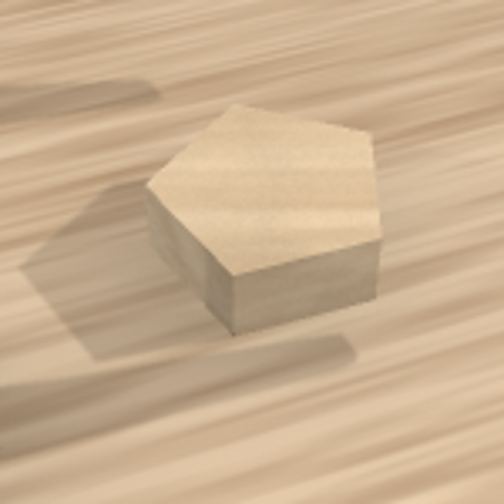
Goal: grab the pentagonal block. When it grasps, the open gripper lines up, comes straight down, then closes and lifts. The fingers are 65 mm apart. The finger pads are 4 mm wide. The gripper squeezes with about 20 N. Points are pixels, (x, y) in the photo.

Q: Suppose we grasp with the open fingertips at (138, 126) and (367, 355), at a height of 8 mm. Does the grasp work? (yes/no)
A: yes
